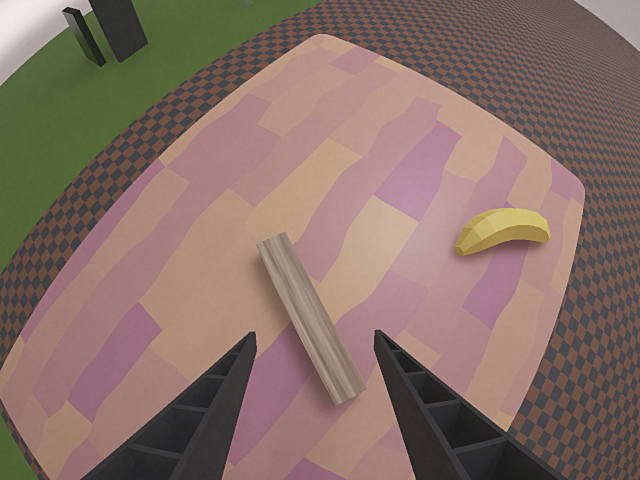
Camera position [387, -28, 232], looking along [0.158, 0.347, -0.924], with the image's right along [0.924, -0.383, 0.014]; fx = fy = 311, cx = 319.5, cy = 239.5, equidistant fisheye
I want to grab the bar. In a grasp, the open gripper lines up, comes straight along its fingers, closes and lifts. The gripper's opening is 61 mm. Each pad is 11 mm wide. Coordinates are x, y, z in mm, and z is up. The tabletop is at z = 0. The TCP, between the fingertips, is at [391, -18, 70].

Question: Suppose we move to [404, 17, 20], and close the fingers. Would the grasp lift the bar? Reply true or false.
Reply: false

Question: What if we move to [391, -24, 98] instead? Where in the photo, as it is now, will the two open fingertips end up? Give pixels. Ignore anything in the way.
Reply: [249, 349] and [391, 346]

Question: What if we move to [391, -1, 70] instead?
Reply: [245, 310] and [360, 309]

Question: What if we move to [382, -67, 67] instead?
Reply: [276, 432] and [394, 427]

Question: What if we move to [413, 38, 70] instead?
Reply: [260, 234] and [366, 232]
